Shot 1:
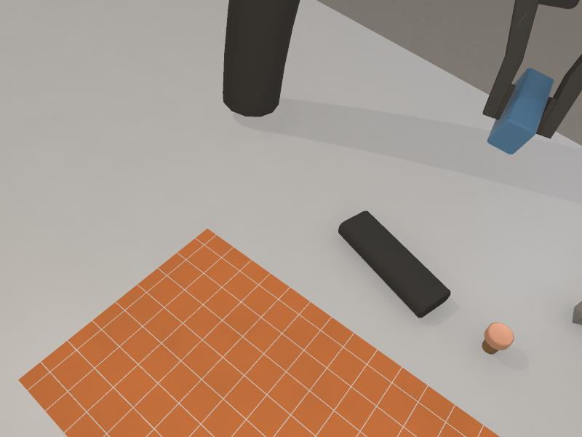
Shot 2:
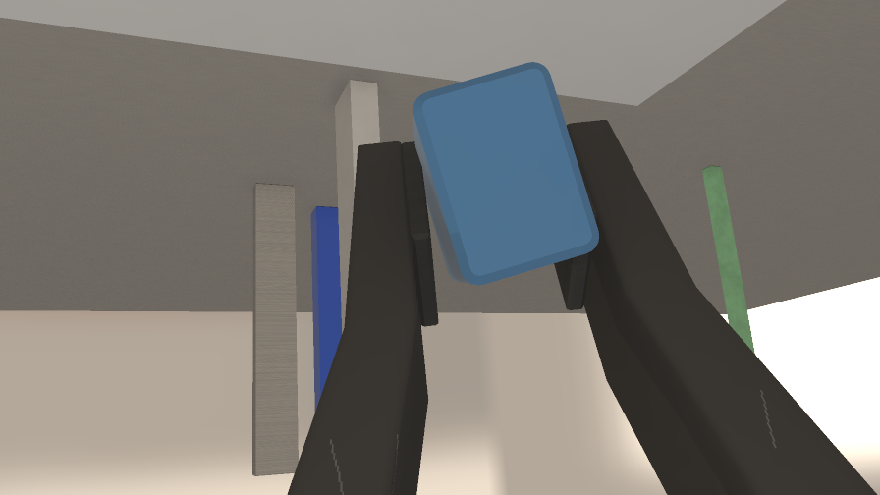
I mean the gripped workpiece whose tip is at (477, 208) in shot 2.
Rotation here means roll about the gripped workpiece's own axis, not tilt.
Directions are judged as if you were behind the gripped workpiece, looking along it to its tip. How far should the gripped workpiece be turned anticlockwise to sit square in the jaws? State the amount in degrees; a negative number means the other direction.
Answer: -10
